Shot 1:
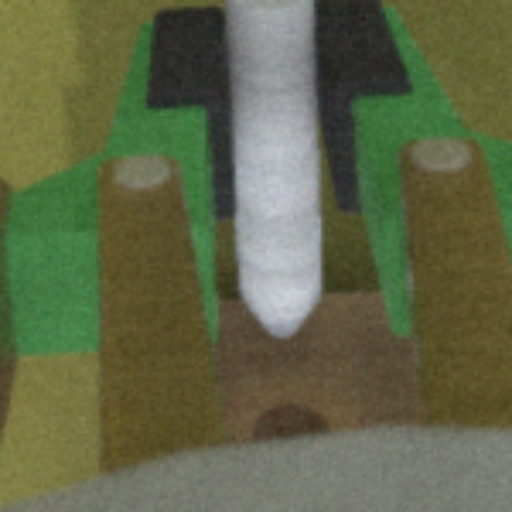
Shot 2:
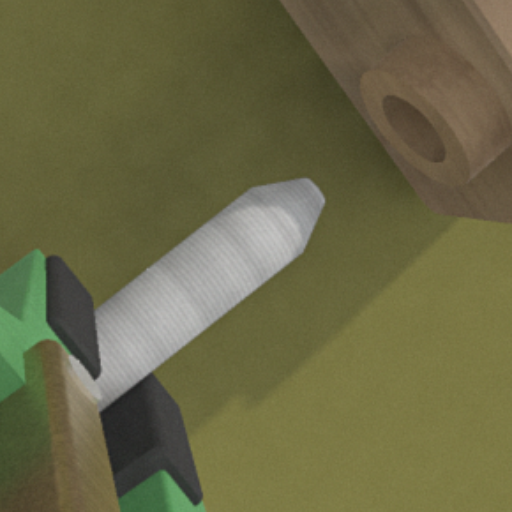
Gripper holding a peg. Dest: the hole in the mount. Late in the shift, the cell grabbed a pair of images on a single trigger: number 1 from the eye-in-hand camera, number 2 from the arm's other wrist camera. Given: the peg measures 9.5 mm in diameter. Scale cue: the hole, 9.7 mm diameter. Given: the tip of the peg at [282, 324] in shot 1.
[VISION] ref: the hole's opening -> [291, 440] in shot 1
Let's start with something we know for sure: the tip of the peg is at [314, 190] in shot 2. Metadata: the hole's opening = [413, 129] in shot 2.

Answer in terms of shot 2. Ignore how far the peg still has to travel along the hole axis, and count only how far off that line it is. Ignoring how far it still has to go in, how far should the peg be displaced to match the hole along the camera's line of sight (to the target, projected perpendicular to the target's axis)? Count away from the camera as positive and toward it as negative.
-6.0 mm
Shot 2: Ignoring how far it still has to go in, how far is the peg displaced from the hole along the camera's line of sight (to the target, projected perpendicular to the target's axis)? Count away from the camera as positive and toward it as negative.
+6.0 mm
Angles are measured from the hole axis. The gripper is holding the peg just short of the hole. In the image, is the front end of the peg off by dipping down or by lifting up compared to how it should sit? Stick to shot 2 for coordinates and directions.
down
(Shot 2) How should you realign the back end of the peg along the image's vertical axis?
Tilt it down
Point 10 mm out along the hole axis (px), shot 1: [287, 379]
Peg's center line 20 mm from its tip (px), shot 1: [276, 186]
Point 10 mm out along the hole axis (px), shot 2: [347, 185]
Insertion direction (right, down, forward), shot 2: [0.76, -0.64, 0.11]
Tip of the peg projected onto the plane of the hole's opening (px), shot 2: [386, 128]
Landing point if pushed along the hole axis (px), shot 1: [286, 393]
